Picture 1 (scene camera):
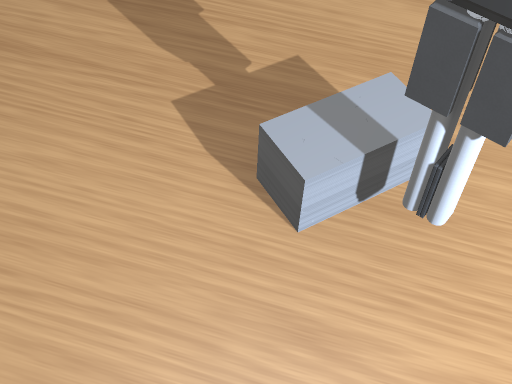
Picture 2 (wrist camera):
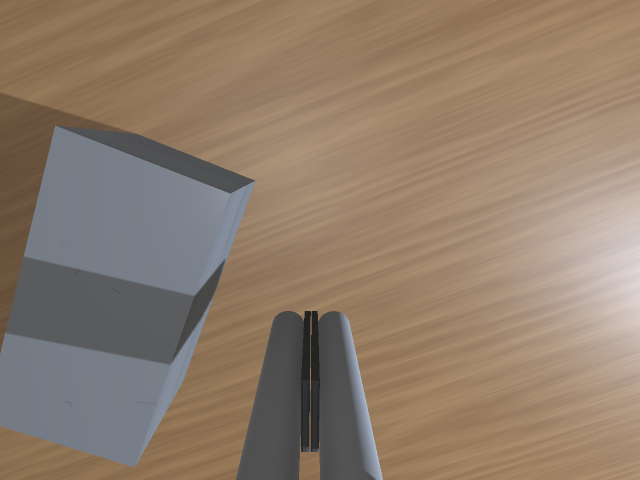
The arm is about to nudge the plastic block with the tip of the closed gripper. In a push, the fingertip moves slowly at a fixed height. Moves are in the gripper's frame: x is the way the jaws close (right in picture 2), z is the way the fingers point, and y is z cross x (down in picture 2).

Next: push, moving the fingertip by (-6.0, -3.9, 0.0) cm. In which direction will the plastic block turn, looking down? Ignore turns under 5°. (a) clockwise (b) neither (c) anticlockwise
c

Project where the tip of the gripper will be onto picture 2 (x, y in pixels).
(91, 203)

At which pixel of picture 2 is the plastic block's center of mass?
(135, 286)
